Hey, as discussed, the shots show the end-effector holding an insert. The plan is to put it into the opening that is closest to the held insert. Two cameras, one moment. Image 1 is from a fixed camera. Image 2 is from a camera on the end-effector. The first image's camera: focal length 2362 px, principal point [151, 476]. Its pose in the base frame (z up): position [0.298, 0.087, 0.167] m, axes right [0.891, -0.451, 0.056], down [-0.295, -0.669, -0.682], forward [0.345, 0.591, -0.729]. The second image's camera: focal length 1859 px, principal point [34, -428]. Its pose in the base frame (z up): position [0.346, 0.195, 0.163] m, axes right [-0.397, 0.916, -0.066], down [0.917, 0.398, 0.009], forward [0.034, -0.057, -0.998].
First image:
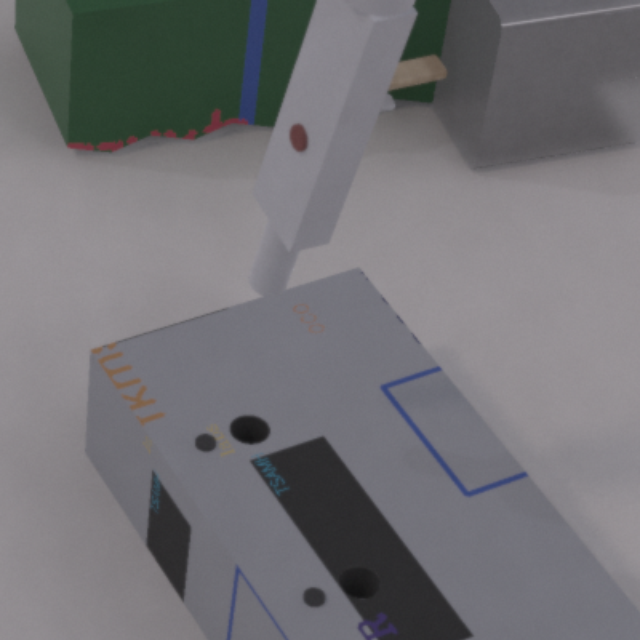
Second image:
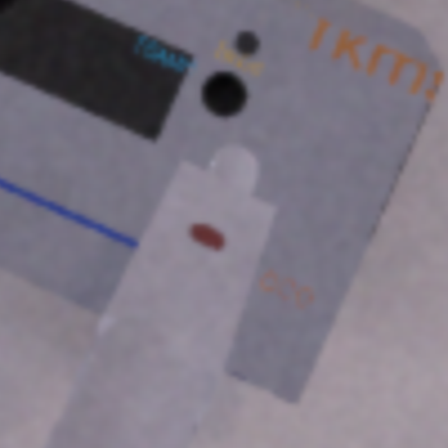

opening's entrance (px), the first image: [249, 429]
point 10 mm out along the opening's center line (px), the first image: [259, 353]
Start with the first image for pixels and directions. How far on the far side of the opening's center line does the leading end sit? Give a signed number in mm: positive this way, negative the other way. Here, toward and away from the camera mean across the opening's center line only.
+0.1
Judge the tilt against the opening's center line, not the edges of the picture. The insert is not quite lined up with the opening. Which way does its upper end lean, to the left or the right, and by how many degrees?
To the right, 9°
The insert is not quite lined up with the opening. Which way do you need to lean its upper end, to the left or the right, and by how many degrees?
To the left, 9°
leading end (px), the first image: [267, 282]
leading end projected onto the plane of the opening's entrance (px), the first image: [248, 429]
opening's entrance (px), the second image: [224, 94]
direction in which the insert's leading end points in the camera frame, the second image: [0.24, -0.02, 0.97]
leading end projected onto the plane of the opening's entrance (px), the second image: [225, 94]
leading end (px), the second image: [235, 168]
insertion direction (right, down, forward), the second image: [0.07, -0.01, 1.00]
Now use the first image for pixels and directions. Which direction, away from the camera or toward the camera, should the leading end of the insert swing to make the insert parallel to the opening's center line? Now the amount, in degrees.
toward, 5 degrees
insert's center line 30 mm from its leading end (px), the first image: [356, 35]
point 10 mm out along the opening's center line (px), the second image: [228, 131]
